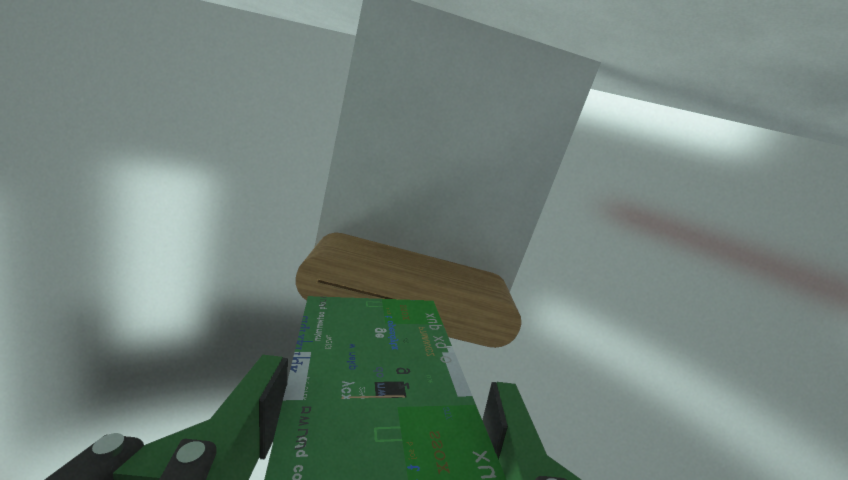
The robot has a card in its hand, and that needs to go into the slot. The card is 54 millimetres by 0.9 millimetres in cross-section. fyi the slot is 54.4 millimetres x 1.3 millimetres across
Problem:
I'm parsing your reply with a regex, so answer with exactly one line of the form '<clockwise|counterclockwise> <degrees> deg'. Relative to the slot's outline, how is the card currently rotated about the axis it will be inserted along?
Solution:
counterclockwise 8 deg

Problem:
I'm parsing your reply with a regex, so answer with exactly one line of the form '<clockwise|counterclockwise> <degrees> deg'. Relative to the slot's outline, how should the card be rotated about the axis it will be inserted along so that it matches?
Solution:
clockwise 8 deg

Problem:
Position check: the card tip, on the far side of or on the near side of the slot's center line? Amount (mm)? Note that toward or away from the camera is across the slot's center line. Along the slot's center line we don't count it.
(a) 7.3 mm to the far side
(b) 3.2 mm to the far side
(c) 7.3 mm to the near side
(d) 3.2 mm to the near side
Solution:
c

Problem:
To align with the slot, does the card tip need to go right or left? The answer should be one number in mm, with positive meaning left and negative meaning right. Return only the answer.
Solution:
0.2

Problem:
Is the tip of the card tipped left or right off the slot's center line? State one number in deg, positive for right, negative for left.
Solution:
-10

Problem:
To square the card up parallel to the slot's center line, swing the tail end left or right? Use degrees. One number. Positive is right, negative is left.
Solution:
-10
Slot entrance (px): (373, 295)
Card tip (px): (372, 299)
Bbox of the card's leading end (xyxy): [311, 295, 430, 302]
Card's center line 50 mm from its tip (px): (380, 378)
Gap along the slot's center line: 16.6 mm
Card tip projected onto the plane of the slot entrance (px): (377, 282)
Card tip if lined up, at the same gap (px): (368, 313)
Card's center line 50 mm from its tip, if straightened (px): (350, 378)
